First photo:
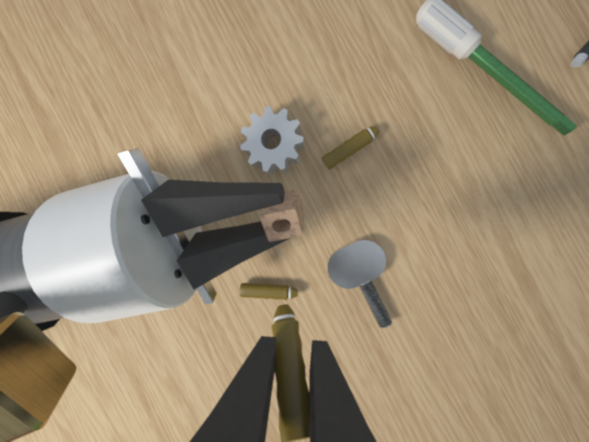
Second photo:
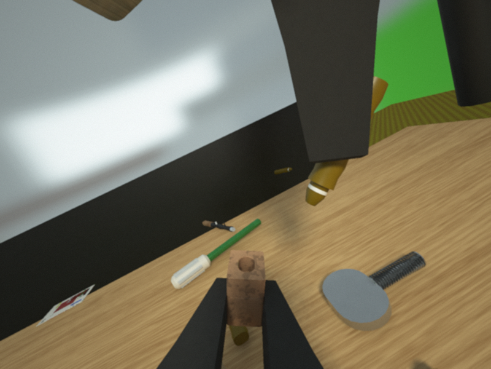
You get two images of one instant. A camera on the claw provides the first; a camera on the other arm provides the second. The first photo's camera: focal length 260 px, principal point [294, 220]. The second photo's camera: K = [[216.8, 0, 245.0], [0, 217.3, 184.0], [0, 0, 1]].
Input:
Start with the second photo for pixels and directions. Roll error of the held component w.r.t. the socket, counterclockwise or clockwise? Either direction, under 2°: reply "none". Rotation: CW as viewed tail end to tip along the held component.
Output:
clockwise

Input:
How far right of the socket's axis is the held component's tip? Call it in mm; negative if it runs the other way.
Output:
+21.1

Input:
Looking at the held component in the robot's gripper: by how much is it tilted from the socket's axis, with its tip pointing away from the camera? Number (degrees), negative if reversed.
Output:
-10

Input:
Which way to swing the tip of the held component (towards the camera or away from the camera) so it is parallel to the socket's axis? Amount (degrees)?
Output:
away, 10°

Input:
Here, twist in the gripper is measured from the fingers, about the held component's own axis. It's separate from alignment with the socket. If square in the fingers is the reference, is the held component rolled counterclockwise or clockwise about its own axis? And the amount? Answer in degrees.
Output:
counterclockwise, 11°
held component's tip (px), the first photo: [283, 306]
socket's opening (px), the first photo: [281, 225]
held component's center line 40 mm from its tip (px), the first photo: [297, 434]
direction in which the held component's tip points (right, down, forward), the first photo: [-0.13, -0.73, 0.67]
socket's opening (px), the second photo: [246, 263]
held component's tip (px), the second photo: [310, 203]
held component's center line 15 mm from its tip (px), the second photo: [330, 163]
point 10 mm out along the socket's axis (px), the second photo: [247, 242]
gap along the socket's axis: 28.1 mm
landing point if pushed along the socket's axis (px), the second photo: [300, 269]
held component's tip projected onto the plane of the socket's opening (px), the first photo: [289, 262]
